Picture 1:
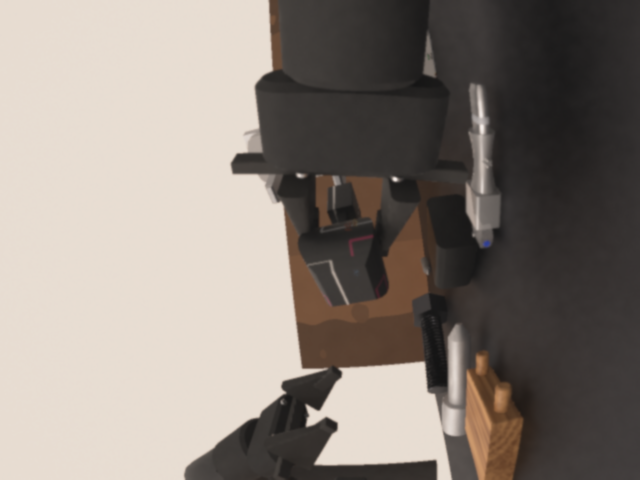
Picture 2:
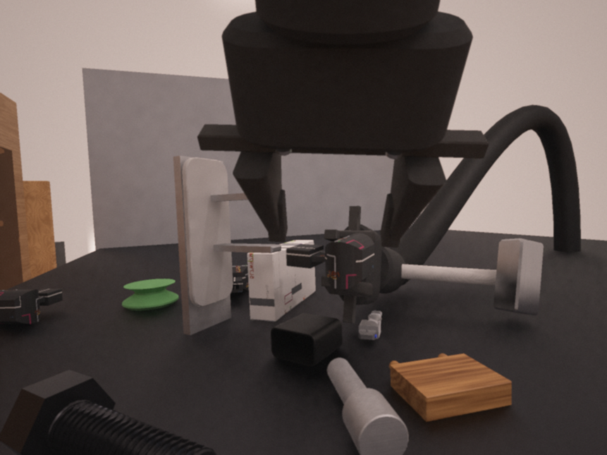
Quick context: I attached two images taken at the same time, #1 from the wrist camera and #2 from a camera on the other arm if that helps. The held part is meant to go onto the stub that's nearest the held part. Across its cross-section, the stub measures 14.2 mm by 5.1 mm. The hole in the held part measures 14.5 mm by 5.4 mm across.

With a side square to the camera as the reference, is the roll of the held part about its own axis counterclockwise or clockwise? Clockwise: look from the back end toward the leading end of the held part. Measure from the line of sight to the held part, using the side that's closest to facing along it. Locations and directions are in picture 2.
counterclockwise

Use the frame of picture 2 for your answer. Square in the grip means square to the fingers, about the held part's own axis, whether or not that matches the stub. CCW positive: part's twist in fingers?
+17°

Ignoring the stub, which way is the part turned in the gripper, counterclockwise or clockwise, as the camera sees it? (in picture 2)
It's turned counterclockwise in the gripper.

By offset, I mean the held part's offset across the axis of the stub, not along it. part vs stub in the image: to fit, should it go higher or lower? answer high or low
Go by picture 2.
high

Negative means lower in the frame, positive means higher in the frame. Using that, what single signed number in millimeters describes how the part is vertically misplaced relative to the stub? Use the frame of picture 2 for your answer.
-3.9 mm

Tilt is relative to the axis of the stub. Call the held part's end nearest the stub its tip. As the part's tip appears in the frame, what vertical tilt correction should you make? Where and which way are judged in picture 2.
Tip tilted down

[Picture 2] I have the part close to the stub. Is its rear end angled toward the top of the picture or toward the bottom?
Bottom
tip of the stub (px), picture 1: (338,183)
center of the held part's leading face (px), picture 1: (344,200)
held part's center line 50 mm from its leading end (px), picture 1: (347,271)
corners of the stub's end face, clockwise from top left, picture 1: (334,176), (338,175), (342,191), (338,192)
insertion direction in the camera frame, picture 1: [0.08, -0.70, 0.71]
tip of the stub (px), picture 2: (277,248)
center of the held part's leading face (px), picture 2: (293,254)
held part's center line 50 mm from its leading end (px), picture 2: (356,260)
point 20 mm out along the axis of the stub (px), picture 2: (299,249)
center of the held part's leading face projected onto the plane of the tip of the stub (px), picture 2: (276,253)
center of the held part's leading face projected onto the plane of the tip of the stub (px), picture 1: (345,184)
